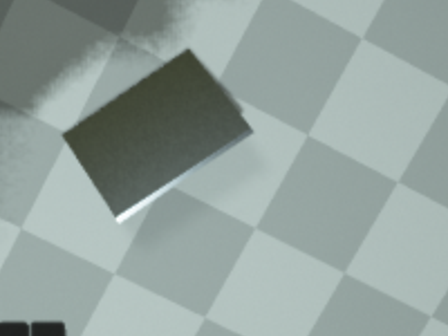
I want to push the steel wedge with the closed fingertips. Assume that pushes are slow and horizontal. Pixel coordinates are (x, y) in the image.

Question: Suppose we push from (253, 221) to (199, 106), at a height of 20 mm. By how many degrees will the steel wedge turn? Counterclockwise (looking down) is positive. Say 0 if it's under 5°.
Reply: 41
